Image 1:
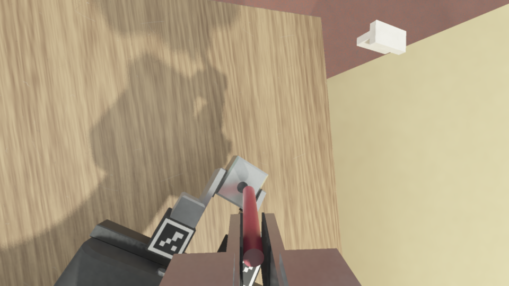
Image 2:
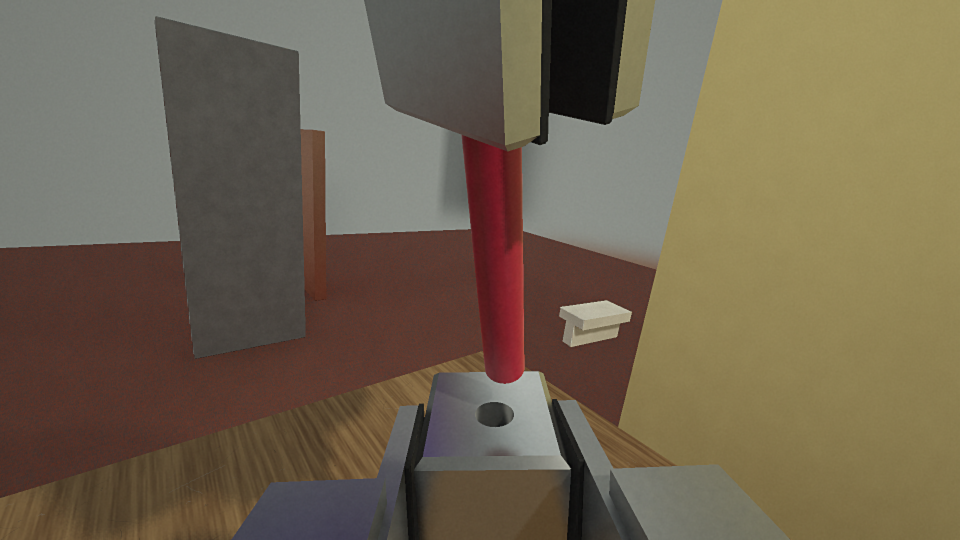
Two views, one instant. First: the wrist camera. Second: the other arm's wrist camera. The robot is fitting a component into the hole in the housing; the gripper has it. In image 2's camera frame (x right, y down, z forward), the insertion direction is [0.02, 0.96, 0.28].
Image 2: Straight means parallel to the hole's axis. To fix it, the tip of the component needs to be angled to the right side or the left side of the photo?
It needs to be angled to the left side.
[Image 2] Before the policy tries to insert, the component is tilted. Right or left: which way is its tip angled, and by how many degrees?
Right, 2 degrees
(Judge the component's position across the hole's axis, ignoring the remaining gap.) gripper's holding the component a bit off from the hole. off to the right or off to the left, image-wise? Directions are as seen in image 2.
to the right
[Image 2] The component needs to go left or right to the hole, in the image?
Left
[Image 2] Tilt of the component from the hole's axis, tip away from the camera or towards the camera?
Away
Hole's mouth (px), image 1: (242, 187)
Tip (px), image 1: (248, 191)
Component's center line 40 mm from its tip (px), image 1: (252, 239)
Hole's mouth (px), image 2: (494, 413)
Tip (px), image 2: (504, 367)
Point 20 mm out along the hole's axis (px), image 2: (493, 303)
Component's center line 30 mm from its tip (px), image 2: (494, 195)
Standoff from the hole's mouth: 9 mm
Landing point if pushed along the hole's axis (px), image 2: (504, 414)
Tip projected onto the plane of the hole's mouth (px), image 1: (244, 188)
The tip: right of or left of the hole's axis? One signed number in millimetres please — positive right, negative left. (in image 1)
1
